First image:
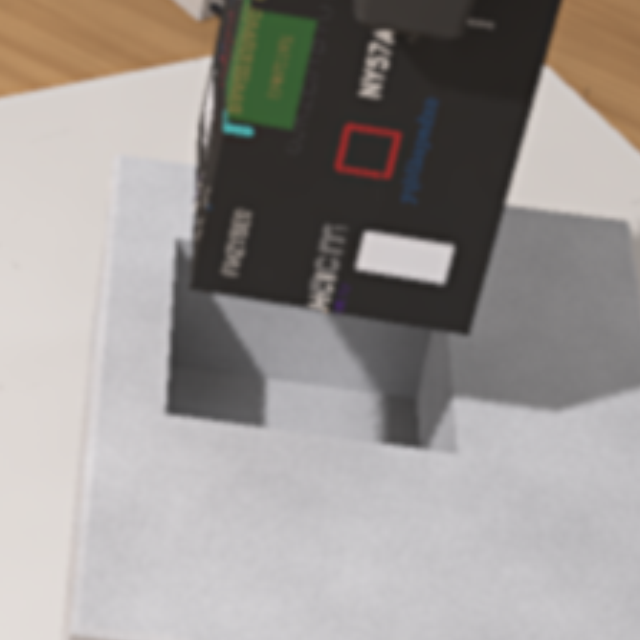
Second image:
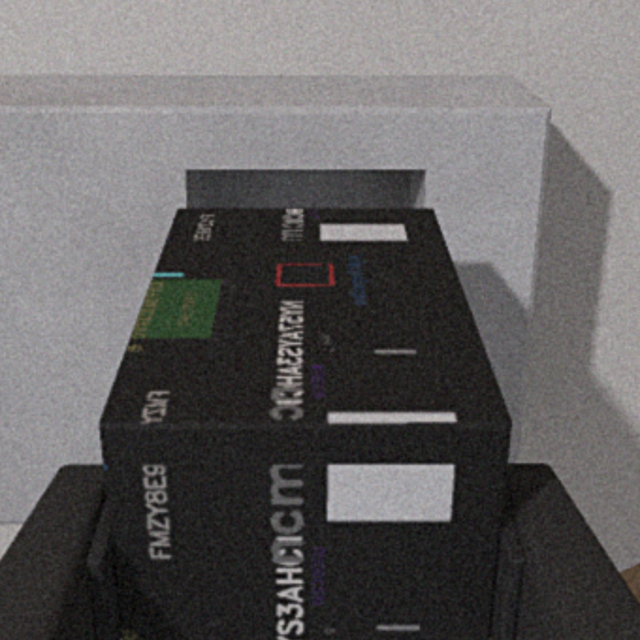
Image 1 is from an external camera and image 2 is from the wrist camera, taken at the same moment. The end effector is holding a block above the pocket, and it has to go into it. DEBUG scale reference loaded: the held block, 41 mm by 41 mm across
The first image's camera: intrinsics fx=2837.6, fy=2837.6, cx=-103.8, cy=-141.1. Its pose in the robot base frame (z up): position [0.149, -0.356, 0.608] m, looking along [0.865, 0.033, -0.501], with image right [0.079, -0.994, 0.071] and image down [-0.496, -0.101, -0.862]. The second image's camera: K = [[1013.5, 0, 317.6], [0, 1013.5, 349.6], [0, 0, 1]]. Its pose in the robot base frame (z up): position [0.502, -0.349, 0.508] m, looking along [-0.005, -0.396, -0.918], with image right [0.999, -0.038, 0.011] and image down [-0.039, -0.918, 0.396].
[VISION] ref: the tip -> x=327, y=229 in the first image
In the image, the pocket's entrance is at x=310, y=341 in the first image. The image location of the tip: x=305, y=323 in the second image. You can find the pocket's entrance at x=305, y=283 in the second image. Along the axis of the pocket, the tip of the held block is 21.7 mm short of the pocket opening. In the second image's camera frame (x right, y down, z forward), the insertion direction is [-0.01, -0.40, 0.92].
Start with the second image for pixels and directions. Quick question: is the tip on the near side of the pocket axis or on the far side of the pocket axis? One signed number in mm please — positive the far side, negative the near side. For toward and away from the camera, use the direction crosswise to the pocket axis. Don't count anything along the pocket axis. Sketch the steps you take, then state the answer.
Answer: The second image: tip at x=305, y=323, pocket at x=305, y=283
The first image: tip at x=327, y=229, pocket at x=310, y=341
Let g be the gap along the axis, d the offset away from the second image's camera, and s the offset to the right in the second image
s ≈ 0.0 mm
In the second image it looks 6.8 mm out along the axis: 0.33 g + 0.94 d = 6.8
In the first image it looks 16.9 mm out along the axis: 0.78 g + 0.07 d + 0.62 s = 16.9
Solving: g = 21.7 mm, d = -0.4 mm
Answer: -0.4
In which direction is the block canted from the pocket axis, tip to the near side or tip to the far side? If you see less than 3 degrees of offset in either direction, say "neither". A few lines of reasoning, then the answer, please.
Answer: If it were straight, the block would be seen about 22° from end-on
It's seen about 24° from end-on
Its back end leans 24 - 22 = 2° to the far side, so its tip points to the near side
Answer: neither
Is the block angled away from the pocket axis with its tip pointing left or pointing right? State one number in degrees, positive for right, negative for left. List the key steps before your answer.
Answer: Tip at x=305, y=323
50 mm back along its center line: x=306, y=487
If it were straight, that would be at x=305, y=472
The difference has a component of 0.2 px right
At about 8.01 px/mm, that's 0.2 / 8.01 = 0.0 mm
Its back end leans asin(0.0 / 50) = 0° that way
Answer: 0
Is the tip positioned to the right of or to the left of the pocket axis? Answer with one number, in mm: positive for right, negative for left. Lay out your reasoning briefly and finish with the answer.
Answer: Tip at x=305, y=323, pocket at x=305, y=283
Gap along the axis ≈ 21.7 mm
Pushed straight in, it lands at x=305, y=280
Its miss has a component of 0.0 px left
Scale that way ≈ 5.28 px/mm
Offset = 0.0 / 5.28 = 0.0 mm
Answer: 0.0
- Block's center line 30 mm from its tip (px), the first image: x=365, y=68
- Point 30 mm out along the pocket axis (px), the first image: x=338, y=186
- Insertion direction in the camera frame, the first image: [-0.07, 0.86, 0.50]
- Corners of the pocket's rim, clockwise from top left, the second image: x=184, y=169, x=426, y=169, x=416, y=387, x=195, y=387
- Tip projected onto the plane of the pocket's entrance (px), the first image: x=306, y=340
